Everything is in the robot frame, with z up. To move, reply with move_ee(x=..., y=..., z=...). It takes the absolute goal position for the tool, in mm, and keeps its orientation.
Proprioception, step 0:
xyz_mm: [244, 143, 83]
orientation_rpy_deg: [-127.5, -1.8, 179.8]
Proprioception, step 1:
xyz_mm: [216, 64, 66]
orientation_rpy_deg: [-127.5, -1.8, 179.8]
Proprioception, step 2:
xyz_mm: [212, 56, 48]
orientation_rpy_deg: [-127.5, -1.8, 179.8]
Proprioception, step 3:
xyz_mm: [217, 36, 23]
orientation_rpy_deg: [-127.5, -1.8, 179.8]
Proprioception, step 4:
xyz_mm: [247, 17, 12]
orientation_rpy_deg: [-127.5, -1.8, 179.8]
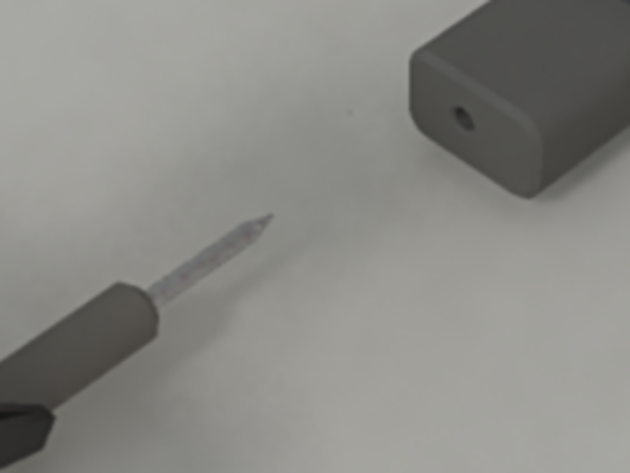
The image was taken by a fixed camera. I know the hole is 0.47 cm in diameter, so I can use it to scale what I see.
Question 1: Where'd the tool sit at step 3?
[217, 36, 23]
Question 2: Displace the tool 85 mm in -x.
move_ee(x=162, y=17, z=12)
